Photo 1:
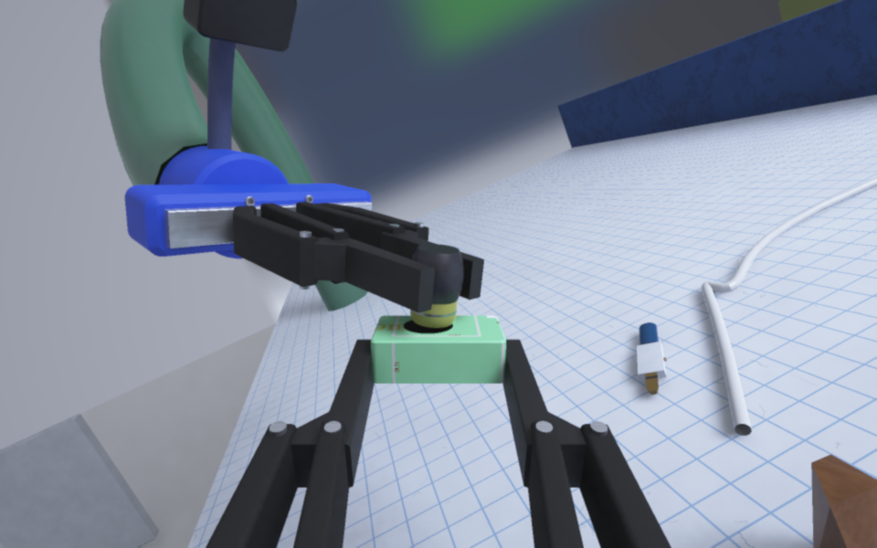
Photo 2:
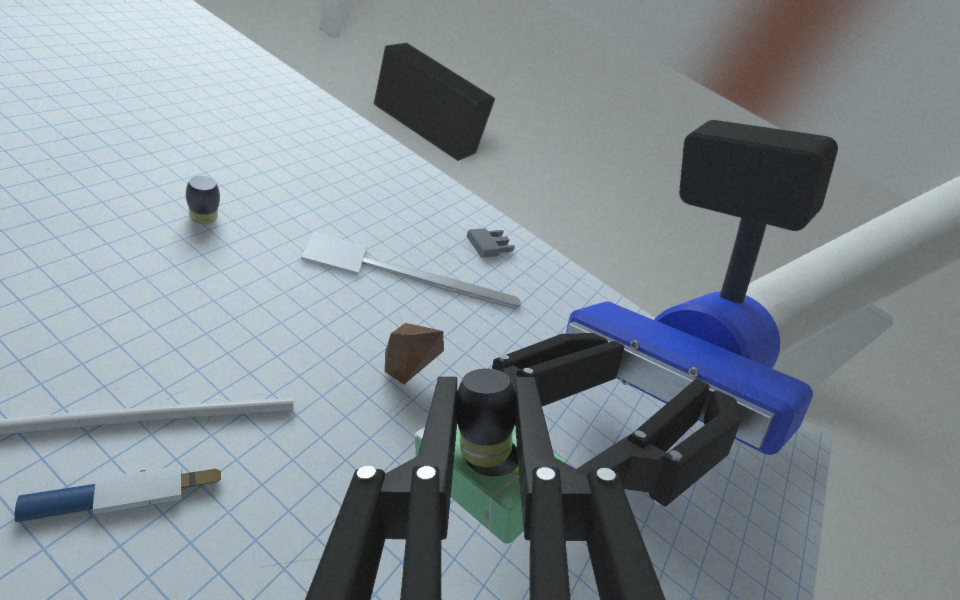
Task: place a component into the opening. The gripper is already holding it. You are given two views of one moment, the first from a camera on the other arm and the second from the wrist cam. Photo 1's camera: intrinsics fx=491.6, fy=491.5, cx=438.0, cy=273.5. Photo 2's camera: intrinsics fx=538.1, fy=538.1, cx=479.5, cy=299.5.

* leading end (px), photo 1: (432, 319)
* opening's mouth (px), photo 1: (428, 325)
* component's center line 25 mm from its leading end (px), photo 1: (438, 257)
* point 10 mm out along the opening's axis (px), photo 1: (428, 300)
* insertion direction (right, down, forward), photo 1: [0.00, 0.98, 0.22]
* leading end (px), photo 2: (486, 451)
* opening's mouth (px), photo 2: (492, 455)
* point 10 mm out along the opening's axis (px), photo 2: (493, 433)
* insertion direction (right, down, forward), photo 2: [-0.02, 0.88, 0.47]
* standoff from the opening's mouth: 1.7 mm
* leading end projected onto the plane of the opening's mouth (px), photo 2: (485, 455)
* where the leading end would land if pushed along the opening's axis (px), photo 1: (432, 324)
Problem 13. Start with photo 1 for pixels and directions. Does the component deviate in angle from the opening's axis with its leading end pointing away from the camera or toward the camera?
away
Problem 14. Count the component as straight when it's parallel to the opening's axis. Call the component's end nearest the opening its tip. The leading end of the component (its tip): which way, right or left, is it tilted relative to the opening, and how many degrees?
Left, 5°
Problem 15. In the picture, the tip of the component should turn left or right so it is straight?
right
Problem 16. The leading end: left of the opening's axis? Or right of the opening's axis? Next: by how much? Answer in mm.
right, 1.7 mm
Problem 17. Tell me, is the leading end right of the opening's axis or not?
yes
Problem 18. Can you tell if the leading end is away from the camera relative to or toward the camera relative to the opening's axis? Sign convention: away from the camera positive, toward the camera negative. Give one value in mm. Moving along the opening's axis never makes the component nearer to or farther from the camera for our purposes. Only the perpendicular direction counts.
1.7
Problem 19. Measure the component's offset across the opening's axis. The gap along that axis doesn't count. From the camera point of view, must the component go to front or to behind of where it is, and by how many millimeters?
To front, 1.7 mm
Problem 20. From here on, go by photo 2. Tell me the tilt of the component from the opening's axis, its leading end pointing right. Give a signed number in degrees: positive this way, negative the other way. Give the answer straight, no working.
1
